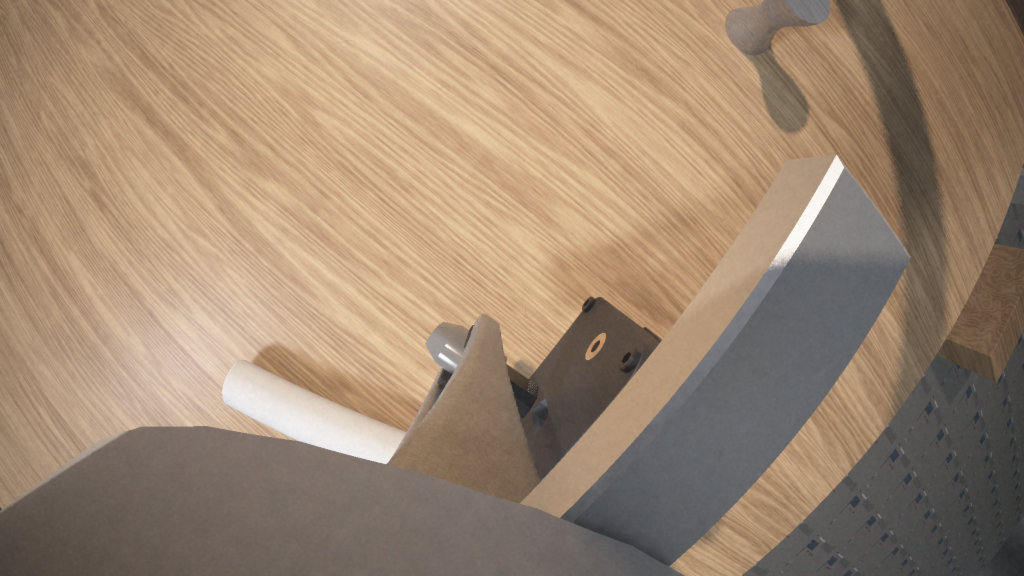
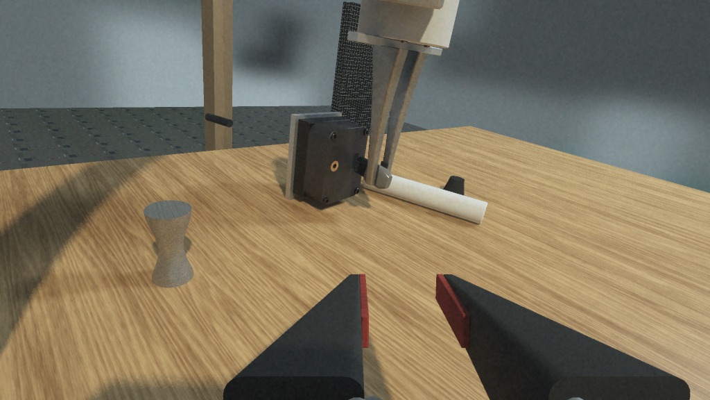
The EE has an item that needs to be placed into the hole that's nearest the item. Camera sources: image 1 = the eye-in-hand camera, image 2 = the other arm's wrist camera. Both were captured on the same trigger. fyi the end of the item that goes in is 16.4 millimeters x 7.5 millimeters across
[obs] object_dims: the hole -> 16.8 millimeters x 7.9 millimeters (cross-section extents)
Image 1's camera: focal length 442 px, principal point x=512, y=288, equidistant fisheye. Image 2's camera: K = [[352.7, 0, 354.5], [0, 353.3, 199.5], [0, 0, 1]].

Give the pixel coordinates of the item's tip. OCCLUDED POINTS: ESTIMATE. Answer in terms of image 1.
x=531, y=400
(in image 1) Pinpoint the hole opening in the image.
x=539, y=414
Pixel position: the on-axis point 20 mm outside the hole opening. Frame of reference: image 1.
x=489, y=382
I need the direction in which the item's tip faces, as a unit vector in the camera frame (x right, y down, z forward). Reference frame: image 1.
[0.82, 0.58, -0.02]
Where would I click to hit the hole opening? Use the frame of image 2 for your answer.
x=355, y=161
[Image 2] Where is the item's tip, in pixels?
x=357, y=164
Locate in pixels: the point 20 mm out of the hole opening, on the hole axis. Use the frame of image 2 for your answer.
x=371, y=168
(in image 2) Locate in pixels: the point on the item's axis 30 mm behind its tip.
x=381, y=178
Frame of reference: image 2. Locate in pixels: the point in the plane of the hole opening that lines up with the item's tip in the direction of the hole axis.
x=353, y=162
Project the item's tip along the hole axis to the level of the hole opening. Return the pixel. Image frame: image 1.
x=543, y=408
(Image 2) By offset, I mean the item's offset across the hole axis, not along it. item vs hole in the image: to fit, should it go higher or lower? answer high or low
high
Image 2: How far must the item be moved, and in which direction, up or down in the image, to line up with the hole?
1.7 mm up
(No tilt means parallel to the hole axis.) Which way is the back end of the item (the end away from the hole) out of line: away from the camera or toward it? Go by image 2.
Away from the camera
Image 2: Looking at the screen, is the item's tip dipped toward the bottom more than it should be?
No
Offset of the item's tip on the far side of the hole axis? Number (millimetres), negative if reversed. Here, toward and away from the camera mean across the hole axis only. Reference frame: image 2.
-1.8
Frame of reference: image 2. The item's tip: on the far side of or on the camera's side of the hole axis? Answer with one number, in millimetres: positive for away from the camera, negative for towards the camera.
-1.8
